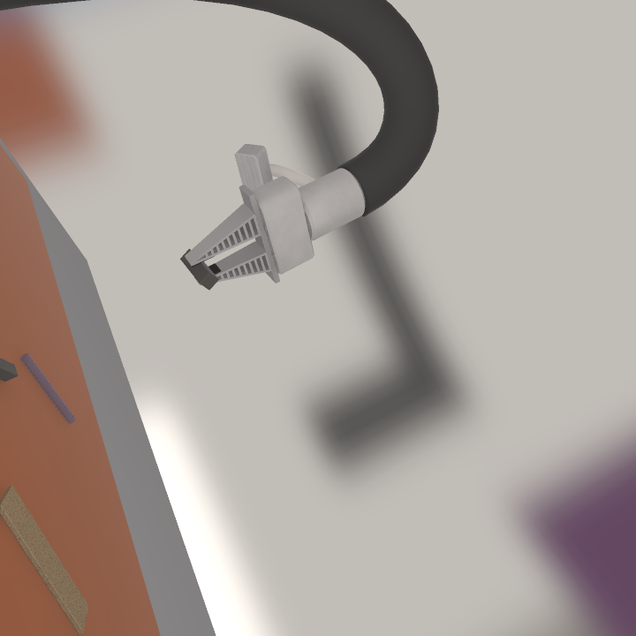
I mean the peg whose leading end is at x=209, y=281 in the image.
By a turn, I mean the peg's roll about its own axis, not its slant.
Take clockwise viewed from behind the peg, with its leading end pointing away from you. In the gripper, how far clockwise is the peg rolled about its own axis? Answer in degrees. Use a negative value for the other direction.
25
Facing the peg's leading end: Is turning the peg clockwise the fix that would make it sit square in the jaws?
yes
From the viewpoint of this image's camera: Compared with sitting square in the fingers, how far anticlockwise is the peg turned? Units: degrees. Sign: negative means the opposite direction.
25
